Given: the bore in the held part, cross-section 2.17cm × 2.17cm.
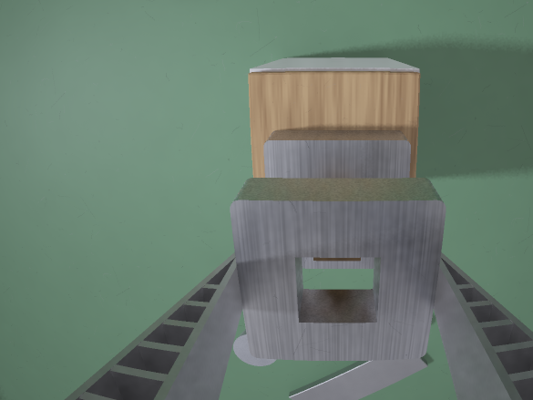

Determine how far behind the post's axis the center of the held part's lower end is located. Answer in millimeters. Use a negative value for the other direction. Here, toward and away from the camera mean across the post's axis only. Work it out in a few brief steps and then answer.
Leading end at [338, 260], post at [337, 240]
Gap along the axis ≈ 8.1 mm
Pushed straight on, it lands at [338, 247]
Its miss has a component of 6.7 px away from the viewer
Scale that way ≈ 2.74 px/mm
Offset = 6.7 / 2.74 = 2.4 mm
Answer: 2.4

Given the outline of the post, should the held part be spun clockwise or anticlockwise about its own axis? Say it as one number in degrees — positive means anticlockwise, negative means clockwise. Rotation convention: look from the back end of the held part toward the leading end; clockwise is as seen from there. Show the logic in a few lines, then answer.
Across its leading end, its midline runs from [251, 258] to [424, 258]
Matched to the post, that would run from [251, 258] to [424, 258]
So it's rolled about 0°
Answer: 0

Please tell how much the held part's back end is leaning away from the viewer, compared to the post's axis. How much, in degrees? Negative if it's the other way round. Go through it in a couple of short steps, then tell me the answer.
If it were straight, the held part would be seen about 31° from end-on
It's seen about 31° from end-on
Its back end leans 31 - 31 = 0°
Answer: 0

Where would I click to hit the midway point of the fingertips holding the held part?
[338, 271]

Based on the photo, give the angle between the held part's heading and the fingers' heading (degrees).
0°

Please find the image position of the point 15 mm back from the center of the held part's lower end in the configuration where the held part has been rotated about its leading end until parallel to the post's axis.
[338, 288]
